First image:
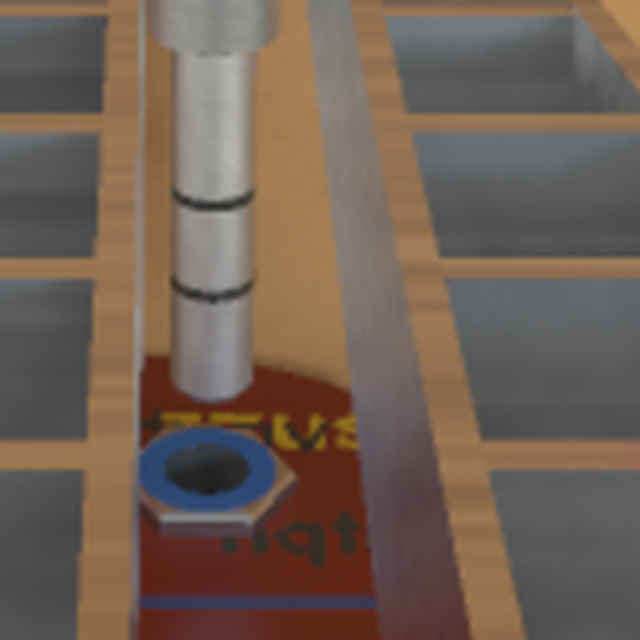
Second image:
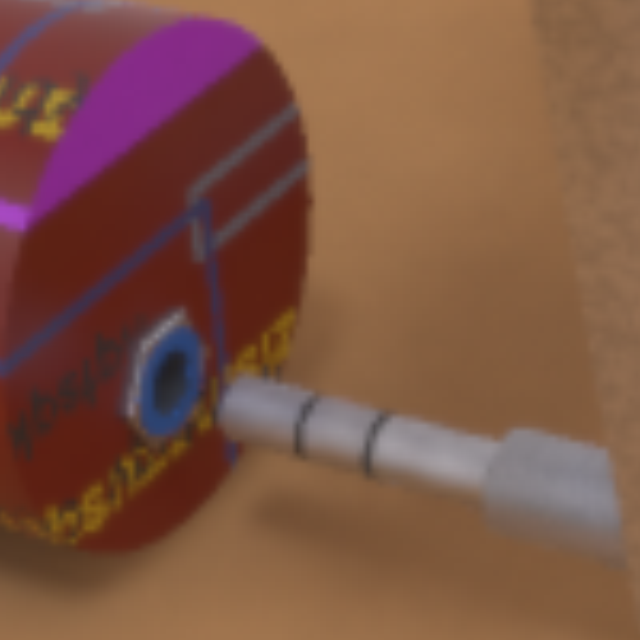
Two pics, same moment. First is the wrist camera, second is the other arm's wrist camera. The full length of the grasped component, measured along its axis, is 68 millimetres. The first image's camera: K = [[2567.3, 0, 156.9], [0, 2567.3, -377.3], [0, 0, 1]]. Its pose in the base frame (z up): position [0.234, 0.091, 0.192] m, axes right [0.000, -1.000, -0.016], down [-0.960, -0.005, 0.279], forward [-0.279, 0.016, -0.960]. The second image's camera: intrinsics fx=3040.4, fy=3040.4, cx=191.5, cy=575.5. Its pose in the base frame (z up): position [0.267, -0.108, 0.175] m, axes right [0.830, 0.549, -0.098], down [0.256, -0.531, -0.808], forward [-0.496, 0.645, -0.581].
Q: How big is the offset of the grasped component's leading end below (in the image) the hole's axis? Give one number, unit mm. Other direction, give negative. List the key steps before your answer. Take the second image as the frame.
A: Tip at (230, 405), hole at (171, 382)
Gap along the axis ≈ 7.0 mm
Pushed straight in, it lands at (169, 388)
Its miss has a component of 6.6 px toward the bottom of the picture
Scale that way ≈ 10.42 px/mm
Offset = 6.6 / 10.42 = 0.6 mm
Answer: +0.6
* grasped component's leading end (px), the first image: (211, 385)
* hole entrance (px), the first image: (206, 469)
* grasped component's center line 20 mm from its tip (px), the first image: (213, 149)
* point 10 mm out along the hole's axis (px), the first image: (207, 355)
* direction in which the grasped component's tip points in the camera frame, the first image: [0.00, 0.96, 0.28]
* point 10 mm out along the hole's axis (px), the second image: (258, 405)
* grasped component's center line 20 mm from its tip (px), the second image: (413, 455)
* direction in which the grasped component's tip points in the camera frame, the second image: [-0.83, -0.26, 0.50]
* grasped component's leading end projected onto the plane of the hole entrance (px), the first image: (211, 465)

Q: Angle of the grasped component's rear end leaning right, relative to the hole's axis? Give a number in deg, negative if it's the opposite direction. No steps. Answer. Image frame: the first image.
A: 0
